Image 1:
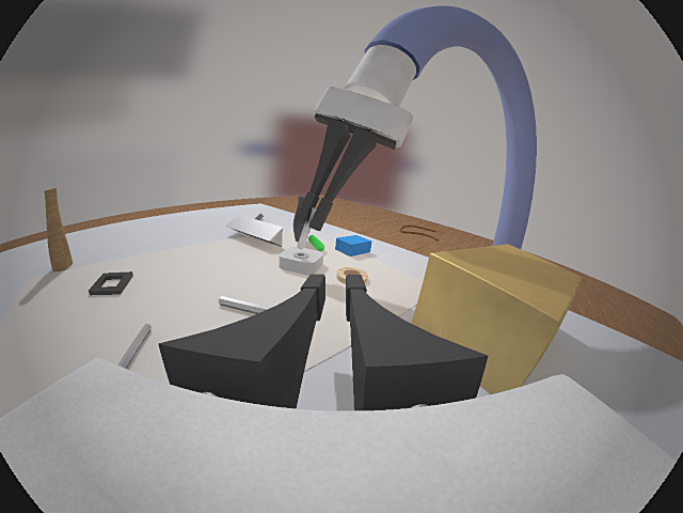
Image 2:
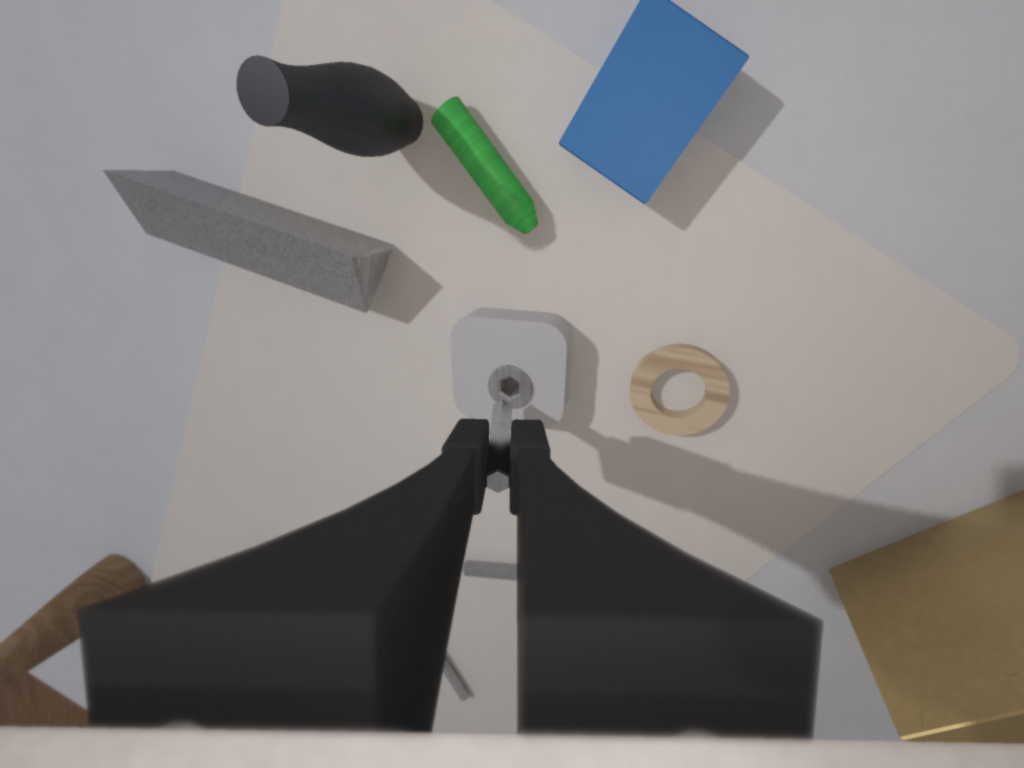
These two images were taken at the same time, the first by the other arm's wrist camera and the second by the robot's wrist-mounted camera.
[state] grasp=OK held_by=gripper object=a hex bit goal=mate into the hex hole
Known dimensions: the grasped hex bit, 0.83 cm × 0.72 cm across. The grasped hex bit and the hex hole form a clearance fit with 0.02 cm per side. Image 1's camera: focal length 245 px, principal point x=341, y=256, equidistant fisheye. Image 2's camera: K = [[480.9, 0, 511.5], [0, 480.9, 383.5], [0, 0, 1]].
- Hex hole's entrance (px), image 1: x=301, y=254
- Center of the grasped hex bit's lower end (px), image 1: x=300, y=248
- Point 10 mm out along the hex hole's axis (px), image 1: x=301, y=246
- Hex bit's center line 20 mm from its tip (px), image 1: x=305, y=232
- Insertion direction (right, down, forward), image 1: [-0.11, 0.93, 0.35]
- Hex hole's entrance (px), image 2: x=509, y=388
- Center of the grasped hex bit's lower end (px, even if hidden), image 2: x=502, y=408
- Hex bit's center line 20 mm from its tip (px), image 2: x=501, y=433
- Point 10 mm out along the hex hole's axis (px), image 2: x=501, y=398
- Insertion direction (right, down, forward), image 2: [0.27, -0.38, 0.88]
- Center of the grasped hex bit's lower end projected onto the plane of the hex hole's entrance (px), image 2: x=509, y=398
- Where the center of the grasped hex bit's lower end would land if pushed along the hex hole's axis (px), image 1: x=299, y=255
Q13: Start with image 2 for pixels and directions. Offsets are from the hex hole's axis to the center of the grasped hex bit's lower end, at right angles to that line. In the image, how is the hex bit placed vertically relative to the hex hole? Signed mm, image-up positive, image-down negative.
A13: -4.5 mm
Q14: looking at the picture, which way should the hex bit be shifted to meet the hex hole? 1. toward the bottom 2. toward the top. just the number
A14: 2
